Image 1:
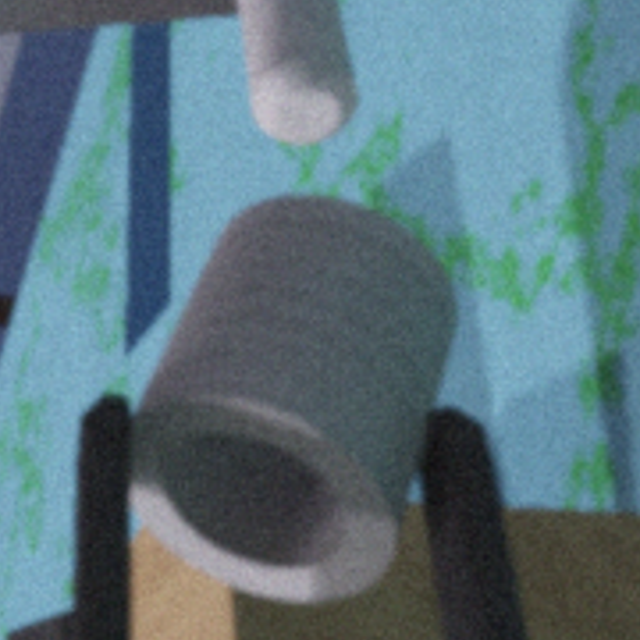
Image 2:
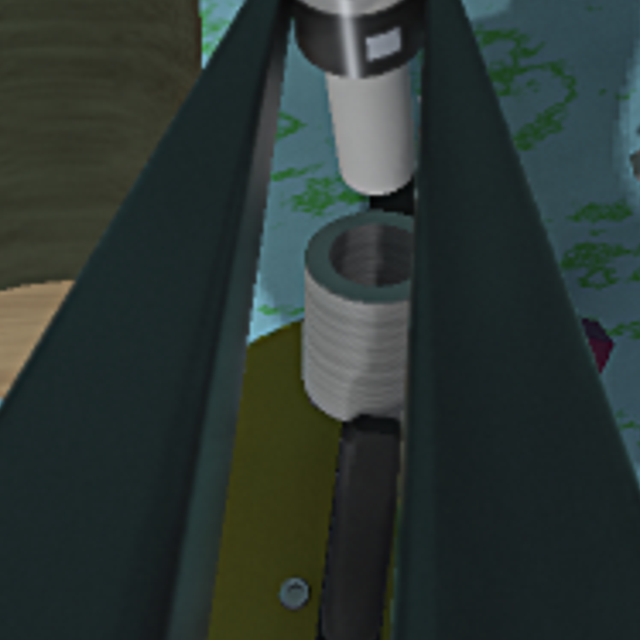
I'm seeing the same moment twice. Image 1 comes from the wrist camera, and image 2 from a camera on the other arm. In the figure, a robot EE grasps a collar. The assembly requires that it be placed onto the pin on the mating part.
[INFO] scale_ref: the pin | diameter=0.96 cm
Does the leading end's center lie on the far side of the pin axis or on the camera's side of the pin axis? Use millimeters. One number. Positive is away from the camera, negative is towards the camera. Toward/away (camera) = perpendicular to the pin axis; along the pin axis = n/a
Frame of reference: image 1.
1.4
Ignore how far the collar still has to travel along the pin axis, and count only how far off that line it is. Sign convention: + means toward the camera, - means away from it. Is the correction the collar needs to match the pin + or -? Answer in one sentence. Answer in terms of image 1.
The correction is +.
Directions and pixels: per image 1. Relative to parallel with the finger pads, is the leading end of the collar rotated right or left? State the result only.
right
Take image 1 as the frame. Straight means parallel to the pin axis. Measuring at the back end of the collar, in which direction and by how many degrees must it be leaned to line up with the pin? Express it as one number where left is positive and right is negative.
-21.5°
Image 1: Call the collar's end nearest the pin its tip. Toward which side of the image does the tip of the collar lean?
Right
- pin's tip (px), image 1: (307, 115)
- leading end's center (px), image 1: (333, 290)
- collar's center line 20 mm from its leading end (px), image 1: (258, 487)
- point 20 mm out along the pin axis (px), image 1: (335, 271)
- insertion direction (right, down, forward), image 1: [-0.01, -0.56, 0.83]
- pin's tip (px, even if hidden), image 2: (378, 170)
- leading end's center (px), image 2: (377, 254)
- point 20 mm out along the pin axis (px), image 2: (388, 252)
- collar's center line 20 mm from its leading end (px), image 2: (373, 366)
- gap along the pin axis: 20.6 mm
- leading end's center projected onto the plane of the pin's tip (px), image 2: (367, 170)
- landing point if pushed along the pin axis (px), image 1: (305, 128)
